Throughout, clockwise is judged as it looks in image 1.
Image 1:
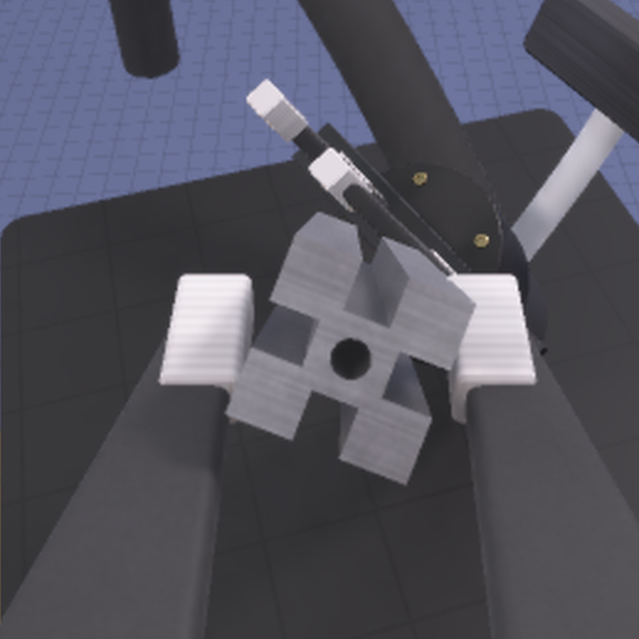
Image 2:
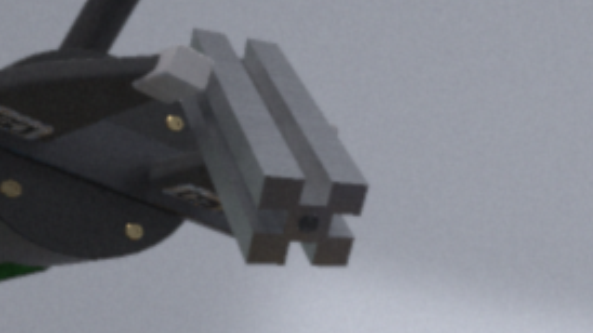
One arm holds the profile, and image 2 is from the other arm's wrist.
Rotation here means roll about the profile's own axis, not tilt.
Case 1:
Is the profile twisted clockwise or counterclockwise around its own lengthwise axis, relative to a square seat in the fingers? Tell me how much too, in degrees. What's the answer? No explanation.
clockwise, 21 degrees
